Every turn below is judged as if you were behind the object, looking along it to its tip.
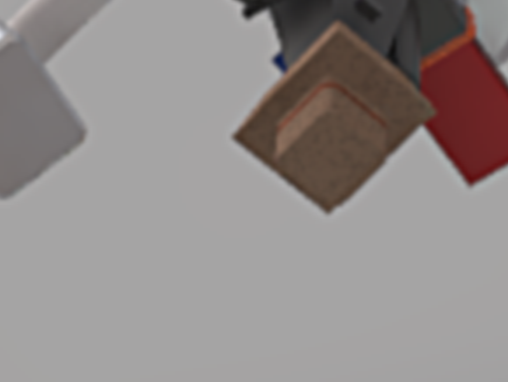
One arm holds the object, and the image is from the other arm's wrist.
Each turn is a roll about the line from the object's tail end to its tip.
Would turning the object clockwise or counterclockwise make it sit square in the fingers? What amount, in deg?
13° counterclockwise
